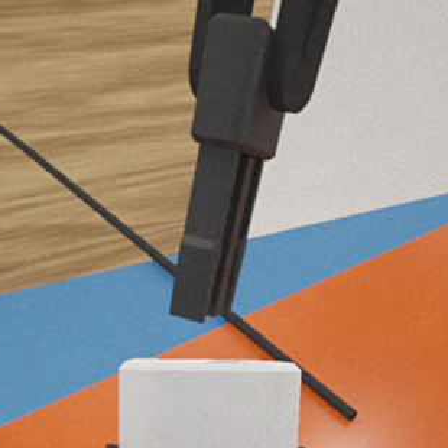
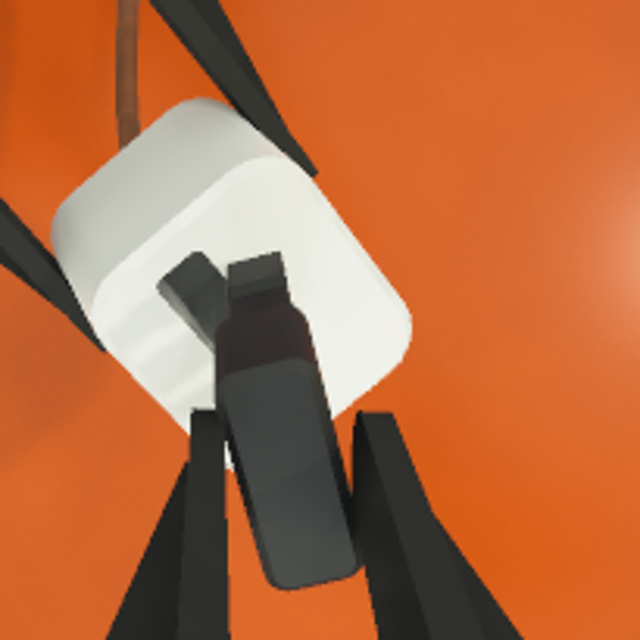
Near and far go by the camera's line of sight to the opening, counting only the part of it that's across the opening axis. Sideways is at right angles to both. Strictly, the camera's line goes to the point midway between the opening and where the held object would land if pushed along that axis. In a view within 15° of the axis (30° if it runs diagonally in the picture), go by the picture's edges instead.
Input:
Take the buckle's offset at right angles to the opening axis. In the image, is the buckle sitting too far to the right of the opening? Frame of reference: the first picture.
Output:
No
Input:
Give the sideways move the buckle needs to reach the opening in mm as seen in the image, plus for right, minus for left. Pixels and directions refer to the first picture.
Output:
+4.9 mm
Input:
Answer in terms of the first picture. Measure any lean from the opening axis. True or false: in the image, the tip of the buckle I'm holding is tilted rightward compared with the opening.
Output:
False
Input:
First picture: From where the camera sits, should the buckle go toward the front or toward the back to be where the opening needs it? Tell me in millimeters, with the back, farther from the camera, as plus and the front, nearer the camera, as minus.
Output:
+0.8 mm
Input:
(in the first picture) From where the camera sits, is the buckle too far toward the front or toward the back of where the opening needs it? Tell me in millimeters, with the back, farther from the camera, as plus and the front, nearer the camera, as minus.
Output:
-0.8 mm
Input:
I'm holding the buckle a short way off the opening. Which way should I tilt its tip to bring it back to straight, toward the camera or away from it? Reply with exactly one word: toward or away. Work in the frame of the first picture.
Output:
toward
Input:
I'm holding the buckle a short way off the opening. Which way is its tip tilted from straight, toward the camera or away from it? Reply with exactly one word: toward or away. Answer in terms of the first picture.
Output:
away
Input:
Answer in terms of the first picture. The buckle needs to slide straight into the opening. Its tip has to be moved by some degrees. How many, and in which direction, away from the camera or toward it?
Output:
15 degrees, toward the camera.
